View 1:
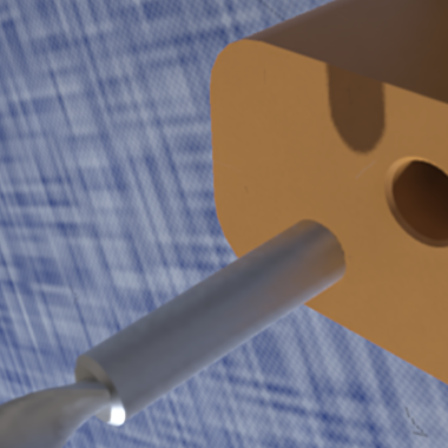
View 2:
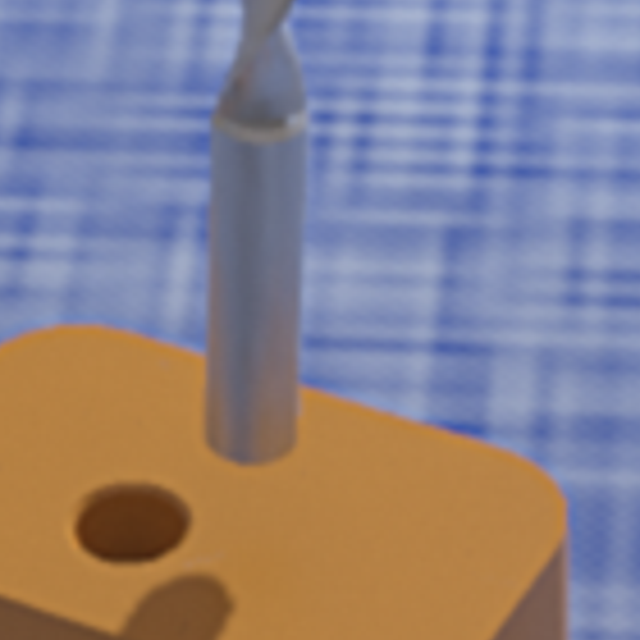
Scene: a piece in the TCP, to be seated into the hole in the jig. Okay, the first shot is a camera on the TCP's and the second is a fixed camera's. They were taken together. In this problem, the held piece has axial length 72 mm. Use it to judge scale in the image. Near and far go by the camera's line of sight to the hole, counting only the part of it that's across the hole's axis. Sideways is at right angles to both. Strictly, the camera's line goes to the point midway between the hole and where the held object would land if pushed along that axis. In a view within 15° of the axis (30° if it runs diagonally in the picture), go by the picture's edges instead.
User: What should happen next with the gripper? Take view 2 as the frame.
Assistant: Swing the piece's rear end 3° left and 3° closer to the camera, pivoting on its leading end. Move the piece 0.010 m left and 0.001 m closer to the camera. Then slide it straight in.
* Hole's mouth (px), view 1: (424, 202)
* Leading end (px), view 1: (323, 247)
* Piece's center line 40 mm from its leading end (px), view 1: (30, 433)
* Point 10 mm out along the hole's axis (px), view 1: (363, 238)
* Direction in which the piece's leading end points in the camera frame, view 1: [0.81, -0.36, 0.46]
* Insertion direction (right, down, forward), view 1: [0.80, -0.31, 0.51]
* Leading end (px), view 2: (250, 443)
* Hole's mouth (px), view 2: (129, 523)
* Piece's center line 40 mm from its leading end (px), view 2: (262, 28)
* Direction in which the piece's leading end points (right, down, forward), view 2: [0.02, 0.85, 0.52]
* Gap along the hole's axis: 0.007 m
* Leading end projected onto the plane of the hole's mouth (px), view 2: (252, 506)
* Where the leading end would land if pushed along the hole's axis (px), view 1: (362, 224)
